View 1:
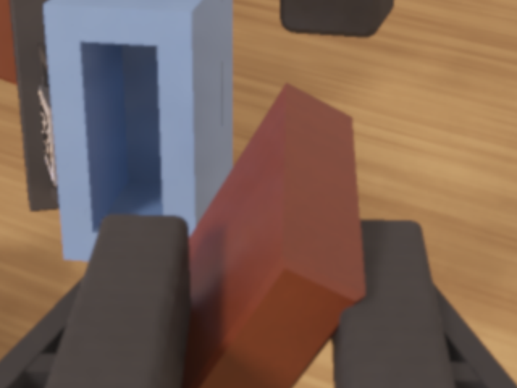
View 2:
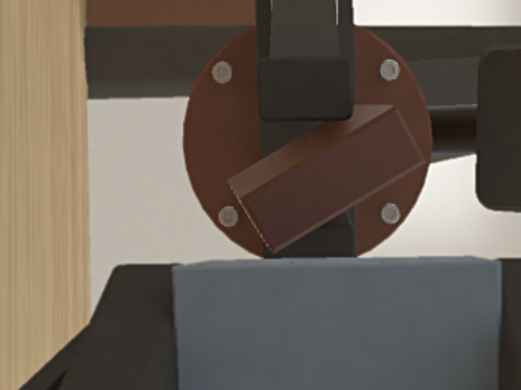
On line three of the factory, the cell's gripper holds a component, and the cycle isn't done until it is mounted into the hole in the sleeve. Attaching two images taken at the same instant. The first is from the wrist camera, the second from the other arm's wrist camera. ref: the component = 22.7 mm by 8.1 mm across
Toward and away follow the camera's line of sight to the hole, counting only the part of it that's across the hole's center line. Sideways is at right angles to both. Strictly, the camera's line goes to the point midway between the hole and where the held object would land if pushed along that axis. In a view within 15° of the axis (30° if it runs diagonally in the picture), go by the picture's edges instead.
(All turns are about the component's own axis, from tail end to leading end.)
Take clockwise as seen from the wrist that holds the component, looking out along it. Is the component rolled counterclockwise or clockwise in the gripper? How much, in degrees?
Clockwise, 29°
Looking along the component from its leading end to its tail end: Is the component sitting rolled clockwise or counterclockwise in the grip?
Counterclockwise
